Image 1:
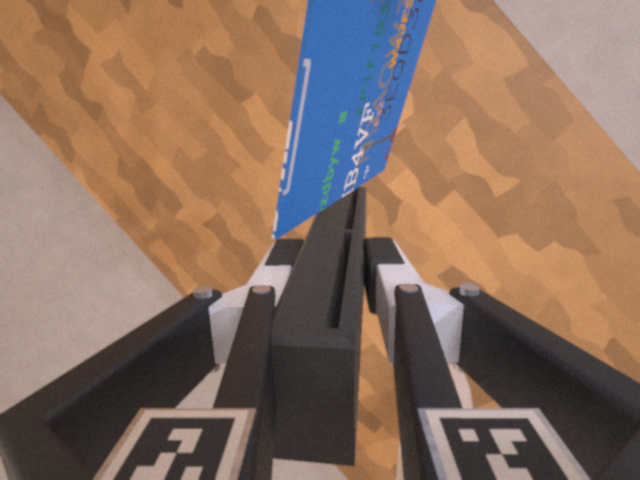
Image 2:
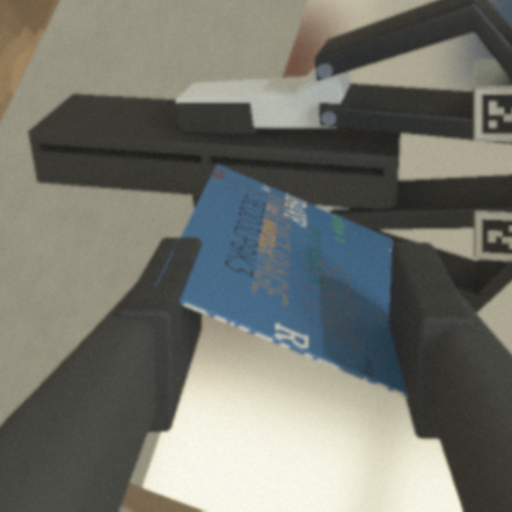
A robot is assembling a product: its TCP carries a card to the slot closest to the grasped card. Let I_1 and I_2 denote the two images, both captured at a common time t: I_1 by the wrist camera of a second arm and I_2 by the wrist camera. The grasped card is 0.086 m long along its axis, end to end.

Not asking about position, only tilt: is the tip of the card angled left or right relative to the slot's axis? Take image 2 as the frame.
left
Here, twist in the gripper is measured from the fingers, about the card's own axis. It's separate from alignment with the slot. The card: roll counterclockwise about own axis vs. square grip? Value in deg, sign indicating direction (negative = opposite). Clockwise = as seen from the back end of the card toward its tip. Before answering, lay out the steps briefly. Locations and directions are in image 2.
Across its tip, its midline runs from (221,167) to (386,238)
Square in the fingers, that would run from (214,201) to (394,204)
So it's rolled about 23° clockwise
=> -23
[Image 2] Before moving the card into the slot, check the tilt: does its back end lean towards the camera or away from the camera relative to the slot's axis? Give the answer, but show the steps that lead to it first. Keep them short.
Tip at (304,203)
50 mm back along its center line: (305,270)
If it were straight, that would be at (271,319)
The difference has a component of 50.9 px towards the camera
At about 3.66 px/mm, that's 50.9 / 3.66 = 13.9 mm
Its back end leans asin(13.9 / 50) = 16° that way, so its tip points away from the camera
=> towards
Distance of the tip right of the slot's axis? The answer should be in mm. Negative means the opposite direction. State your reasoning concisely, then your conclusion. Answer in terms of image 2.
Tip at (304,203), slot at (294,166)
Gap along the axis ≈ 22.7 mm
Pushed straight in, it lands at (314,166)
Its miss has a component of 19.5 px right
Scale that way ≈ 3.19 px/mm
Offset = 19.5 / 3.19 = 6.1 mm
=> +6.1
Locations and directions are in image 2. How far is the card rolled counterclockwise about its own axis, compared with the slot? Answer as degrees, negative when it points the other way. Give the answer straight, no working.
-23
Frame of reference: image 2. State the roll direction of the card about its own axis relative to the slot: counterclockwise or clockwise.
clockwise
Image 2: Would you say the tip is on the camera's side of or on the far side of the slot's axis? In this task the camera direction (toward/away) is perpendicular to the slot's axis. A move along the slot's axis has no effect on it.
camera's side
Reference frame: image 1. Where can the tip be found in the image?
(340,197)
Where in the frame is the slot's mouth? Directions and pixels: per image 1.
(341,268)
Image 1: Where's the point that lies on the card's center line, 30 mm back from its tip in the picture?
(373,65)
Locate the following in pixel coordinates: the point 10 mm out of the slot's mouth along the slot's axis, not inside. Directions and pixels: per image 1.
(341,235)
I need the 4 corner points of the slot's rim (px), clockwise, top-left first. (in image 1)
(344,231), (352,231), (338,328), (324,328)
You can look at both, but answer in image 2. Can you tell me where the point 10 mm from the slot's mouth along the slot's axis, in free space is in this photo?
(289,181)
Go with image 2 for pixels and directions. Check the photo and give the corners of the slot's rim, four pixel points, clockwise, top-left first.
(208,155), (384,168), (383,176), (208,163)
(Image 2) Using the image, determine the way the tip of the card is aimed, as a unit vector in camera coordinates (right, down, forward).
[0.02, -0.17, 0.98]
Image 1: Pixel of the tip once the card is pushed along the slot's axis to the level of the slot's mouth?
(342,279)
